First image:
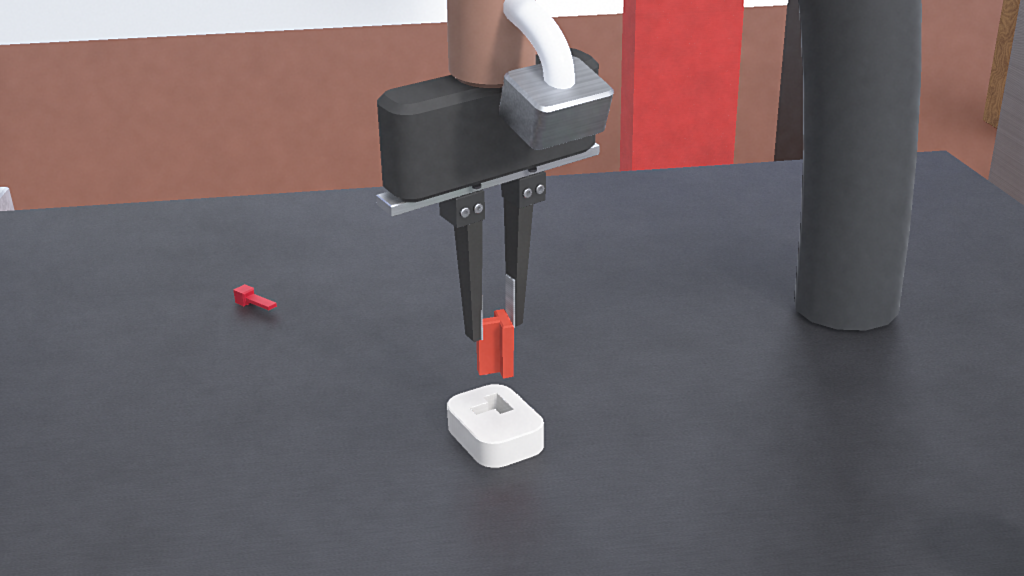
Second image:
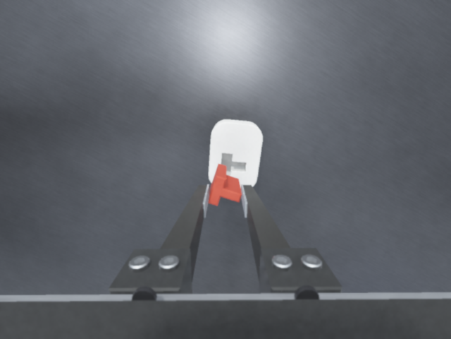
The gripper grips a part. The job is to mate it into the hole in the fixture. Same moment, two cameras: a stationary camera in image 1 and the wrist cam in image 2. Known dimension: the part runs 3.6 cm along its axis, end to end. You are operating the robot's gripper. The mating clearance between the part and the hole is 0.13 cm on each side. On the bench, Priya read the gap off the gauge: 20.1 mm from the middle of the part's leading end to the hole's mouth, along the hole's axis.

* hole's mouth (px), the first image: (489, 405)
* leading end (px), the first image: (493, 371)
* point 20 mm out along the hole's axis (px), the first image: (488, 376)
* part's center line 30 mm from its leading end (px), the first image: (493, 327)
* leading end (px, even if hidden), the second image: (226, 178)
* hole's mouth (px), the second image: (233, 166)
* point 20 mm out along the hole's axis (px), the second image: (233, 174)
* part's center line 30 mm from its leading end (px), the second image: (226, 191)
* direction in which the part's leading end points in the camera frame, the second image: [0.00, -0.24, 0.97]
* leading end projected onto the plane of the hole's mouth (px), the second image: (226, 169)
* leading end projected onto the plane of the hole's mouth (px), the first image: (495, 400)
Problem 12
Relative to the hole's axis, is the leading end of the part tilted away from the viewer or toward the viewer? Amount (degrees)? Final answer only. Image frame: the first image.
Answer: away, 5°
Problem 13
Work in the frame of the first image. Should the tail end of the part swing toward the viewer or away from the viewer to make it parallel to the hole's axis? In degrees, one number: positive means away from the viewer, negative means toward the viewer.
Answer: 5
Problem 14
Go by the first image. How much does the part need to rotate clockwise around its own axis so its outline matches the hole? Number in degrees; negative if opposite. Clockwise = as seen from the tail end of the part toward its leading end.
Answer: -13
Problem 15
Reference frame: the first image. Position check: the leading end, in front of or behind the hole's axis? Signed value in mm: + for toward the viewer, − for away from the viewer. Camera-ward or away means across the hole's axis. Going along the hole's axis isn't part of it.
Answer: -5.2
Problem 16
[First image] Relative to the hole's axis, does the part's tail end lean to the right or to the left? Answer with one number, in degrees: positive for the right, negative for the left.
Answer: 1
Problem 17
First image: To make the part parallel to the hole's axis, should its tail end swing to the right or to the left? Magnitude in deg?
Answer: left, 1°
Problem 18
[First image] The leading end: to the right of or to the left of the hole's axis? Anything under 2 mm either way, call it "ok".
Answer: right
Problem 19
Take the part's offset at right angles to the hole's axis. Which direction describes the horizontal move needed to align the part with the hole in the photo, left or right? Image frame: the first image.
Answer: Left
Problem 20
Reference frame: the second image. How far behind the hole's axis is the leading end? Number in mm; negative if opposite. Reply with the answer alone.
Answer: 2.7
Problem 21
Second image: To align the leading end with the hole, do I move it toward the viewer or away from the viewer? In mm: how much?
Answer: toward, 2.7 mm
